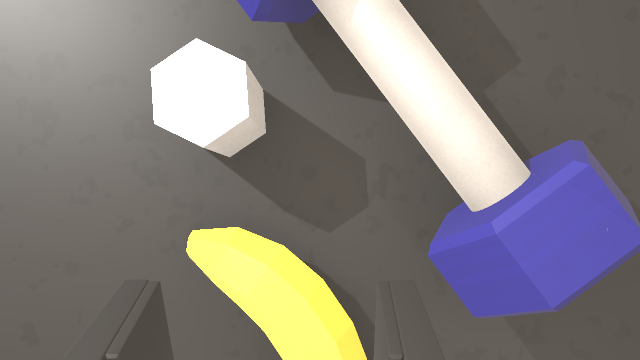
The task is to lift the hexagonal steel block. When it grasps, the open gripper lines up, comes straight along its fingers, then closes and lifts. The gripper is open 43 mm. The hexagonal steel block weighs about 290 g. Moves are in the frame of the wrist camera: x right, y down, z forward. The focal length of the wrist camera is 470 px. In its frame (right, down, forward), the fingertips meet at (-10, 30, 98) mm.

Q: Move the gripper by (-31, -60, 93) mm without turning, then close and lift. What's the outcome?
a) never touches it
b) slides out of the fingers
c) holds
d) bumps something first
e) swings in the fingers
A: c

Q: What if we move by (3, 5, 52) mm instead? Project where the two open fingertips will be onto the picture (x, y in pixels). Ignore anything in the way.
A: (229, 288) and (364, 288)

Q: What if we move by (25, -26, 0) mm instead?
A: (286, 201) and (493, 201)

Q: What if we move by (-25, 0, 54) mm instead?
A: (145, 272) and (278, 272)

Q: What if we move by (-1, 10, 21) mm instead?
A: (190, 337) and (360, 337)
